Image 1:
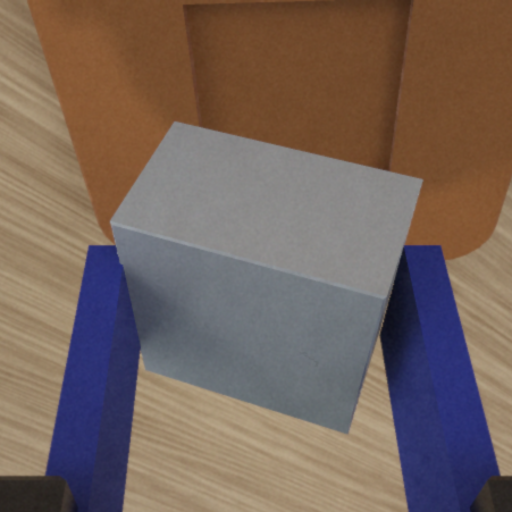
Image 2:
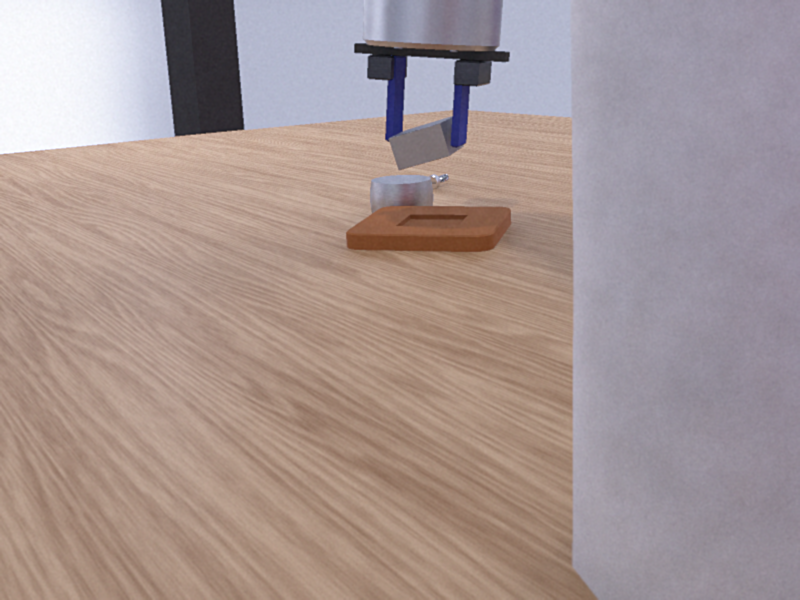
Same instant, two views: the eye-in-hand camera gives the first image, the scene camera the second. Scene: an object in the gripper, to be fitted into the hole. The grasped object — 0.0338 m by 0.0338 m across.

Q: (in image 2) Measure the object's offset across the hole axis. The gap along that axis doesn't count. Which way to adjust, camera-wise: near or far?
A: Near.
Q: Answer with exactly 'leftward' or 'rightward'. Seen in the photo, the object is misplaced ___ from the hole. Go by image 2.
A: rightward
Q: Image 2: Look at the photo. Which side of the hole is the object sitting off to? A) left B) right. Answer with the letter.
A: B
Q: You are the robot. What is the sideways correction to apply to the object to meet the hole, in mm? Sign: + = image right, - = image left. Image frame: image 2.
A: -0.6 mm
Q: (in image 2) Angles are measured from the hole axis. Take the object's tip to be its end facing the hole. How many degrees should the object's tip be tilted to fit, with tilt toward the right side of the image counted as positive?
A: -15°
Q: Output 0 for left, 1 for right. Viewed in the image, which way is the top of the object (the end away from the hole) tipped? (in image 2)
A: 0
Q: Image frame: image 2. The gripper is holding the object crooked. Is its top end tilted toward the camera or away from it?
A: away
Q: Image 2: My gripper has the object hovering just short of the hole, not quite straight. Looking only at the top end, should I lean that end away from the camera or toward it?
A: Toward the camera.
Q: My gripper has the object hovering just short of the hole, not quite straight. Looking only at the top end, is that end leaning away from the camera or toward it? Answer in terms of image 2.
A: Away from the camera.
